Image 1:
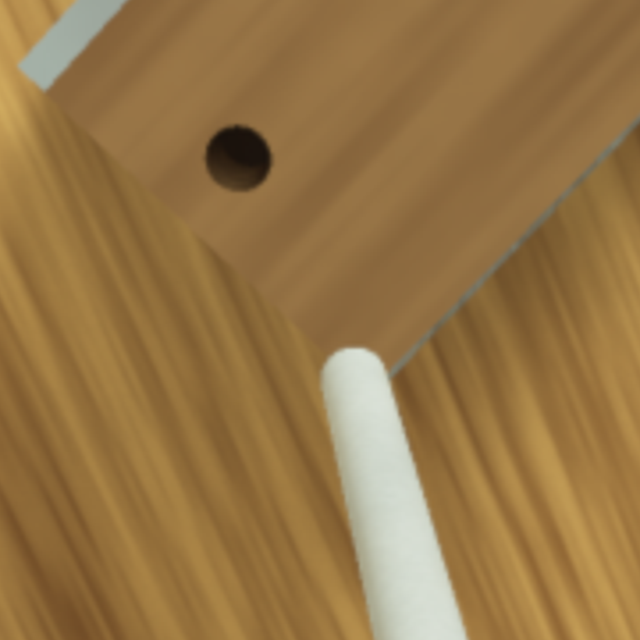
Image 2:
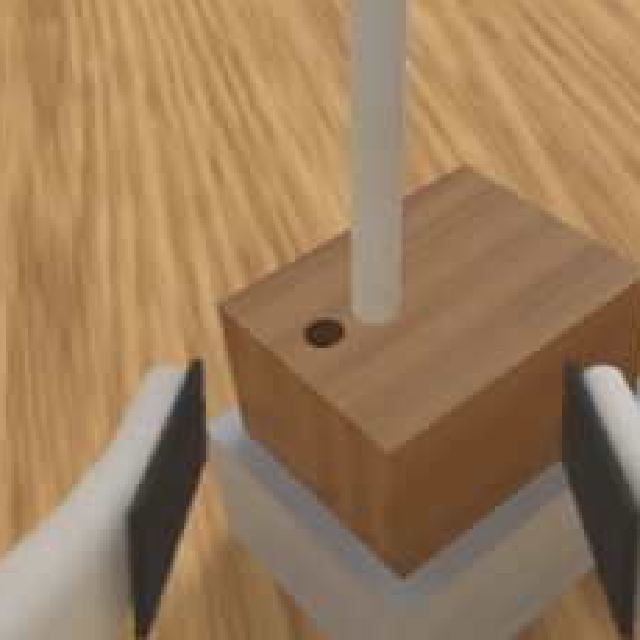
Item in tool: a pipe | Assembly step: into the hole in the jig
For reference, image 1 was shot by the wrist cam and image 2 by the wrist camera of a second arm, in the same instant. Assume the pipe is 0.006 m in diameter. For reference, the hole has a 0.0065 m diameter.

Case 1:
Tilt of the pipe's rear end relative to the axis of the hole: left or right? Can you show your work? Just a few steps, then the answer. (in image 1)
Leading end at [353, 379]
50 mm back along its center line: [405, 583]
If it were straight, that would be at [341, 538]
The difference has a component of 63.3 px right
At about 14.2 px/mm, that's 63.3 / 14.2 = 4.5 mm
Its rear end leans asin(4.5 / 50) = 5° that way, so its leading end points left
=> Right
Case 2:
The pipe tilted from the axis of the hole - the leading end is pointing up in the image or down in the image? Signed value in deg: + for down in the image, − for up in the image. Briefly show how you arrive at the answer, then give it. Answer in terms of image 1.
Leading end at [353, 379]
50 mm back along its center line: [405, 583]
If it were straight, that would be at [341, 538]
The difference has a component of 47.6 px down in the image
At about 13.51 px/mm, that's 47.6 / 13.51 = 3.5 mm
Its rear end leans asin(3.5 / 50) = 4° that way, so its leading end points up in the image
=> -4
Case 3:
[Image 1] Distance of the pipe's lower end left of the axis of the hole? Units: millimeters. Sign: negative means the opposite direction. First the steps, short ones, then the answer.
Leading end at [353, 379], hole at [238, 158]
Gap along the axis ≈ 21.2 mm
Pushed straight in, it lands at [357, 332]
Its miss has a component of 112.8 px right
Scale that way ≈ 10.13 px/mm
Offset = 112.8 / 10.13 = 11.1 mm
=> -11.1
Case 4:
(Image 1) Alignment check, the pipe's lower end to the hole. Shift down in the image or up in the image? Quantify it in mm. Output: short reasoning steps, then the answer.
Leading end at [353, 379], hole at [238, 158]
Gap along the axis ≈ 21.2 mm
Pushed straight in, it lands at [357, 332]
Its miss has a component of 174.8 px down in the image
Scale that way ≈ 10.07 px/mm
Offset = 174.8 / 10.07 = 17.4 mm
=> 17.4 mm up
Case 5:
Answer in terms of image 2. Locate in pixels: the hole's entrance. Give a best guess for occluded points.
[324, 333]
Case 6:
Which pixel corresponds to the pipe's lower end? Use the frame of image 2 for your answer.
[375, 307]
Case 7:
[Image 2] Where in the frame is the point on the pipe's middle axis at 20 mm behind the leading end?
[376, 189]
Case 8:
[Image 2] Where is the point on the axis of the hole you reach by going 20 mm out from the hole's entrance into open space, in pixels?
[310, 230]
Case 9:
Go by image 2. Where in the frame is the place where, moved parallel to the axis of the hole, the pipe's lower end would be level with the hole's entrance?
[386, 419]
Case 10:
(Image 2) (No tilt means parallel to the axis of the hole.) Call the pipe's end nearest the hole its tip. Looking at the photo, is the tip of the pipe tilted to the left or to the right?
To the left.
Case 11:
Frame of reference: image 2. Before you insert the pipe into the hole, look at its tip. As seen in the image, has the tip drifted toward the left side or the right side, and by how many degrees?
The left side, 4 degrees
